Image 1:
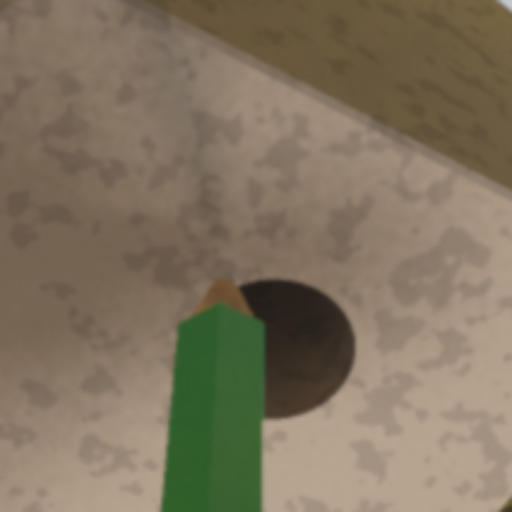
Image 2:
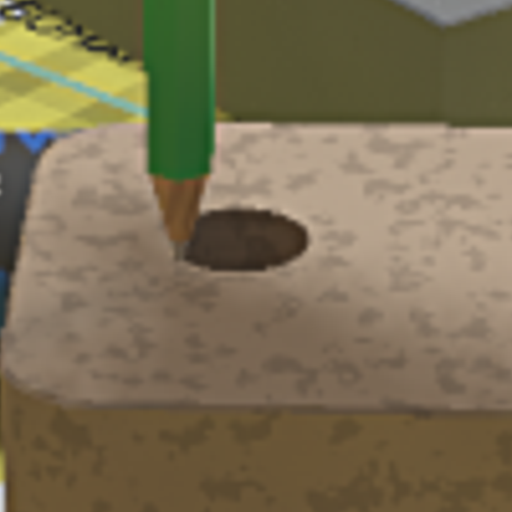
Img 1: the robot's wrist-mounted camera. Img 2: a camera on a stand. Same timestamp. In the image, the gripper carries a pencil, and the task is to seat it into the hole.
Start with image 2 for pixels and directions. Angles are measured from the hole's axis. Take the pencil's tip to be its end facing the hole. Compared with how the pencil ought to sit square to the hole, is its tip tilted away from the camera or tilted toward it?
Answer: Away from the camera
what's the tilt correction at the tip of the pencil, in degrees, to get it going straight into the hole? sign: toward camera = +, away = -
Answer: +2°
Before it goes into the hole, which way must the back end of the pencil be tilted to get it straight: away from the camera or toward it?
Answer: The back end must be tilted 2° away from the camera.
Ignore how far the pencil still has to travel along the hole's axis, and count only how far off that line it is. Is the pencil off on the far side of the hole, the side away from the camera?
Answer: No
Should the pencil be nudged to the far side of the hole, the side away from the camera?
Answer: Yes
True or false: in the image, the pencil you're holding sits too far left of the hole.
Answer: True
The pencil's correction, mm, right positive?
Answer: 7 mm
